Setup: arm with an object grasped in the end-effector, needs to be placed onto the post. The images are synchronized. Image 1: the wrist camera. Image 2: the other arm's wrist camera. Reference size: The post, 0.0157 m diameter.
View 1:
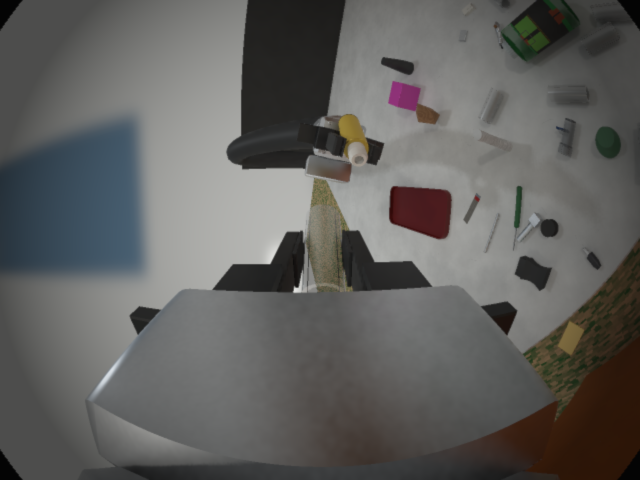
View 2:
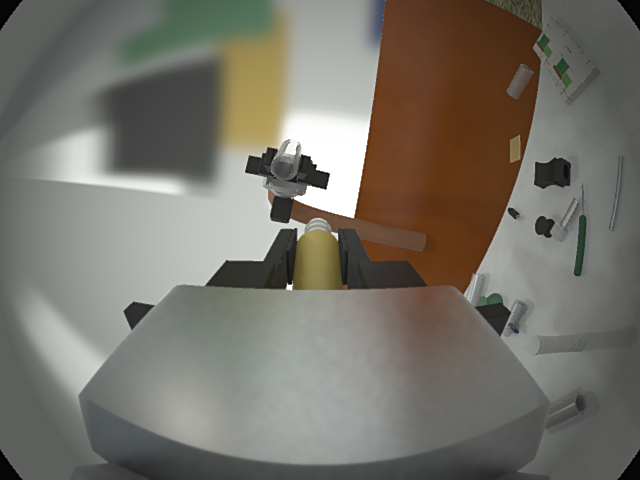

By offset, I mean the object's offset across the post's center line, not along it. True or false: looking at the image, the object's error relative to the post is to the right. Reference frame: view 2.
False

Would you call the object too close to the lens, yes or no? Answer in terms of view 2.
Yes

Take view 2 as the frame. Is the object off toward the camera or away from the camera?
toward the camera

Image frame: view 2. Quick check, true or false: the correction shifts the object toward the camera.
False
